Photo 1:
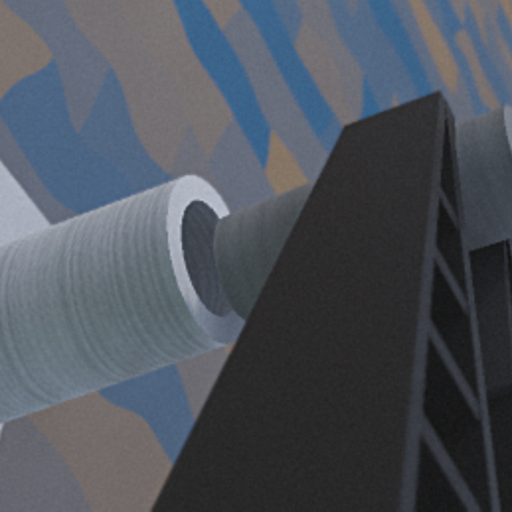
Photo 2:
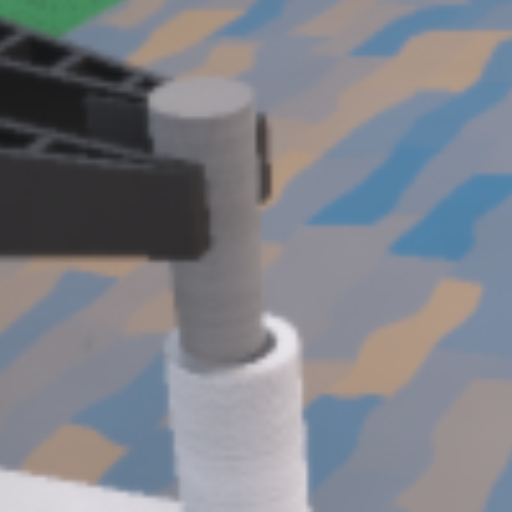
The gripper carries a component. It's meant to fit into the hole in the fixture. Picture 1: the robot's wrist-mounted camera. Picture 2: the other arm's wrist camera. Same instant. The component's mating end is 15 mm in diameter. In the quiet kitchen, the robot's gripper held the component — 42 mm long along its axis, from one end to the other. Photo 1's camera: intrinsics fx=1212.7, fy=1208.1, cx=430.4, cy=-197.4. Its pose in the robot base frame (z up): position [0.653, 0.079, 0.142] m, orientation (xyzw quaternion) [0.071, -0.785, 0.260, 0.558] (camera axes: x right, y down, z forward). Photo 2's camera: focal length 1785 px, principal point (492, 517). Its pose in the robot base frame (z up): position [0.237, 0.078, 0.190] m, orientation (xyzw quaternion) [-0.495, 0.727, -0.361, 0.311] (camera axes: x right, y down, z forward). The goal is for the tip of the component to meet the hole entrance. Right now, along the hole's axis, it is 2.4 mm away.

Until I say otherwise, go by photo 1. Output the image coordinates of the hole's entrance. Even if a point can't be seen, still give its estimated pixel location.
(210, 257)

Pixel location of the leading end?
(239, 267)

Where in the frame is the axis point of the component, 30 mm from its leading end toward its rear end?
(444, 194)

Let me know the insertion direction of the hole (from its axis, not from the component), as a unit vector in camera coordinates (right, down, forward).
[-0.91, 0.38, 0.15]

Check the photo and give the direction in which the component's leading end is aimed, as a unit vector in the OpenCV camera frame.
[-0.91, 0.38, 0.15]

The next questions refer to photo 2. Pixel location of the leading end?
(222, 340)

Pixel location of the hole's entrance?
(231, 343)

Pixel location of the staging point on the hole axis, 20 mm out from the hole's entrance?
(222, 233)

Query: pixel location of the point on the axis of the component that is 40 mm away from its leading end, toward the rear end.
(202, 108)

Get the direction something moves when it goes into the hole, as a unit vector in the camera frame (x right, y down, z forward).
[-0.01, 0.82, 0.57]

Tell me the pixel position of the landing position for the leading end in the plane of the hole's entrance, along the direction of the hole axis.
(223, 353)

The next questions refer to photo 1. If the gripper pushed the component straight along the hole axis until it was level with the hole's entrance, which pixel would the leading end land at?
(222, 273)

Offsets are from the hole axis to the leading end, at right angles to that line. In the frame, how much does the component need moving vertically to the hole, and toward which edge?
3 mm, toward the top edge

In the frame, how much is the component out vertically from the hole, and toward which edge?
3 mm, toward the bottom edge

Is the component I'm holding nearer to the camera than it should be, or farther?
It's farther than it should be.

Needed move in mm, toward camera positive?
2 mm

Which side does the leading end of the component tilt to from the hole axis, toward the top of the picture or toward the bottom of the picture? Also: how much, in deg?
0°

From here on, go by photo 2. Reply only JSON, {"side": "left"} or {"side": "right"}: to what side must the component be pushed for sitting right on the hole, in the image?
{"side": "right"}

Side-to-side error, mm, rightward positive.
-1 mm
